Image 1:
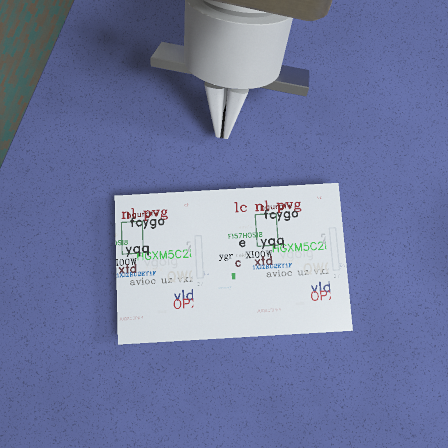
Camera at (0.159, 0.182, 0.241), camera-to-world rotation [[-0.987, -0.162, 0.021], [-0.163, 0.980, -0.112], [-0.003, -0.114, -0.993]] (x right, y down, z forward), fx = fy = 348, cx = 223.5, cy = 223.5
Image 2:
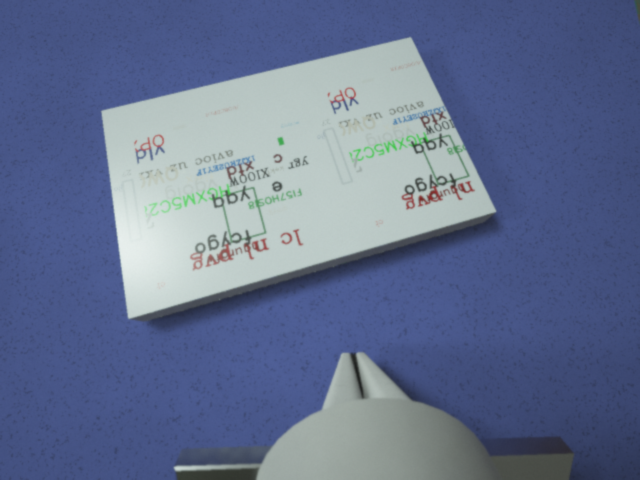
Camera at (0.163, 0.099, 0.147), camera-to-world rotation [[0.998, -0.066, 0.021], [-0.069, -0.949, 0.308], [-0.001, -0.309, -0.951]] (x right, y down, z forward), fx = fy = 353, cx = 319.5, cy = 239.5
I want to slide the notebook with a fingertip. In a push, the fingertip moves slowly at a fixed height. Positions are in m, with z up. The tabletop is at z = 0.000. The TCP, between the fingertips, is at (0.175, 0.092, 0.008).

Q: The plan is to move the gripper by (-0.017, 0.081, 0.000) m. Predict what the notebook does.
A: It slides along with almost no turn.
